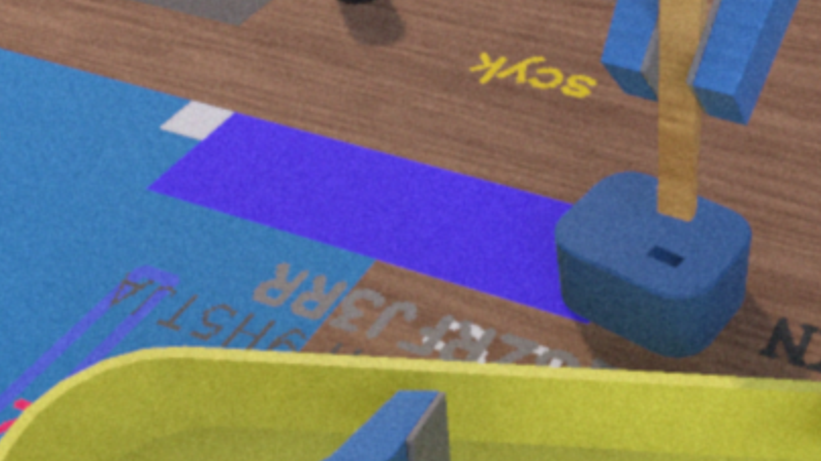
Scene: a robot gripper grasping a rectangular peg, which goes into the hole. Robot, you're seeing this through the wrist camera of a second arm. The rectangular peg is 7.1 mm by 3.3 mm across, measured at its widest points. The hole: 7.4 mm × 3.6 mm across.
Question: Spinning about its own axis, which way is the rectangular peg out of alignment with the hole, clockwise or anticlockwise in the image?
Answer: It's out anticlockwise.

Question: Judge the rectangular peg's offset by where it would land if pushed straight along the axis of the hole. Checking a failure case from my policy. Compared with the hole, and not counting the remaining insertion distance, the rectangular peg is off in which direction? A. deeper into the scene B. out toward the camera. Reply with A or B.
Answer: A

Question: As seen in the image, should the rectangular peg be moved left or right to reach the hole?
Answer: Left
